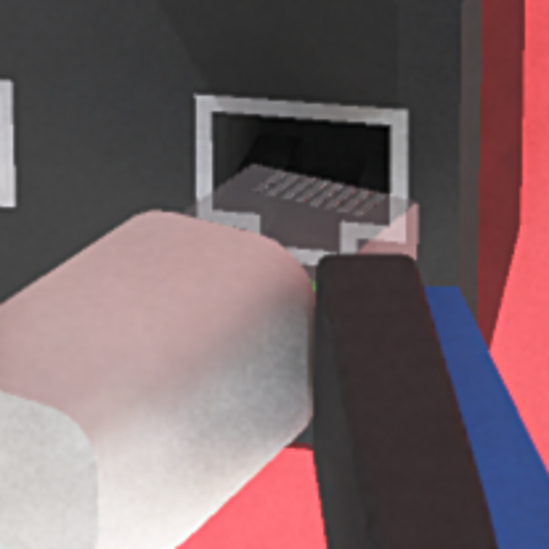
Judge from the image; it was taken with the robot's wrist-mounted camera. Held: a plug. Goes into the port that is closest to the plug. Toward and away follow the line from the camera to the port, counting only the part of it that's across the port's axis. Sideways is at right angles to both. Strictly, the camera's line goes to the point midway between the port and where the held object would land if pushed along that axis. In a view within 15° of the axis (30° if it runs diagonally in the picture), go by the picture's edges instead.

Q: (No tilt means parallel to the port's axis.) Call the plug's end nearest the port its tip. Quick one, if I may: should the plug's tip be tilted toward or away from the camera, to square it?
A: Away
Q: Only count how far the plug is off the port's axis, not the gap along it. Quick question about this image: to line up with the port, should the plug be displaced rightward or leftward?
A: It should be displaced leftward.
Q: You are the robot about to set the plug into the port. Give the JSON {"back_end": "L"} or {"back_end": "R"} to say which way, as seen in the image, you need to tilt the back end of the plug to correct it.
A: {"back_end": "R"}
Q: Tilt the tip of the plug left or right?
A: Left
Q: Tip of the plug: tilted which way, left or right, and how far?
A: 14.8° to the right
